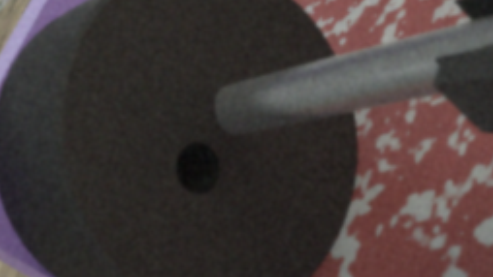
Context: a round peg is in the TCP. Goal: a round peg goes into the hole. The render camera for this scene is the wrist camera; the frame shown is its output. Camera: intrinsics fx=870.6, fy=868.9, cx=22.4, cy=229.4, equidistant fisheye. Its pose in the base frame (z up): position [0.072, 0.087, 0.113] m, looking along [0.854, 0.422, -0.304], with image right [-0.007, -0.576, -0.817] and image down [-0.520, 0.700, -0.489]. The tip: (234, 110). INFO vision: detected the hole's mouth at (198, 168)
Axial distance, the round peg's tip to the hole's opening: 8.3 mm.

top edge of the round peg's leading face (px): (229, 85)
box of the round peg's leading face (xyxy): [215, 85, 252, 135]
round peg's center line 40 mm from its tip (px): (401, 70)
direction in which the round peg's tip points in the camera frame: [-0.47, 0.05, 0.88]
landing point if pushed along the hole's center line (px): (210, 115)
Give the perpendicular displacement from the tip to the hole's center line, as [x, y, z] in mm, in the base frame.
[-6.5, 8.7, -2.6]
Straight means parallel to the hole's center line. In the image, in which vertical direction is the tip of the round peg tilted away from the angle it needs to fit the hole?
Down
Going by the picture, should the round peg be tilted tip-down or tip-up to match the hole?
tip-up
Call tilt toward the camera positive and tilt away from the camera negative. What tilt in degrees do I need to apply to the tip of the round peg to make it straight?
-8.4°
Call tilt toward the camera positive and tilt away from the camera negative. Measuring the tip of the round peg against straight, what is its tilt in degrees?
+8.4°
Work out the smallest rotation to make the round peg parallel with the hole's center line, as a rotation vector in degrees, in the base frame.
[-3, 4, -7]
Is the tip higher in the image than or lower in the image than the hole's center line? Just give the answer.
higher
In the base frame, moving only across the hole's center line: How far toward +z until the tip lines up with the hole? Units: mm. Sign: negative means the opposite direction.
-3
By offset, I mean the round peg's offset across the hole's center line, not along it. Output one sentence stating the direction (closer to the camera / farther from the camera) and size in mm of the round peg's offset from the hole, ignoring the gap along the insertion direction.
The round peg is 5 mm farther from the camera.
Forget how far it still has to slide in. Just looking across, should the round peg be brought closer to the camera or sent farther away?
closer
